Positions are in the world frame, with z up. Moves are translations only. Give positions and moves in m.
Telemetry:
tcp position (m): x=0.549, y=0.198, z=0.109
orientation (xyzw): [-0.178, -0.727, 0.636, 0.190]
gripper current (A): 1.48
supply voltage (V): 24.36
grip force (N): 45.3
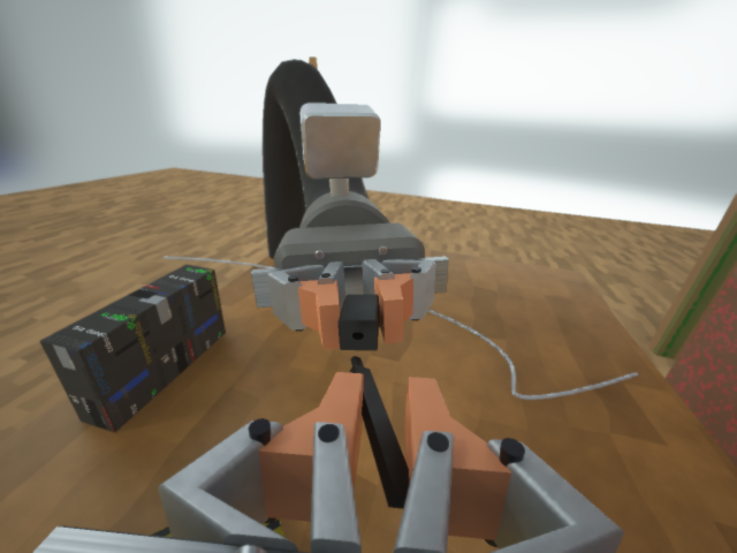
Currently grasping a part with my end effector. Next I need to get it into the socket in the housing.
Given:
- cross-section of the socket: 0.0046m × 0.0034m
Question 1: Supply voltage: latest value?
24.36 V
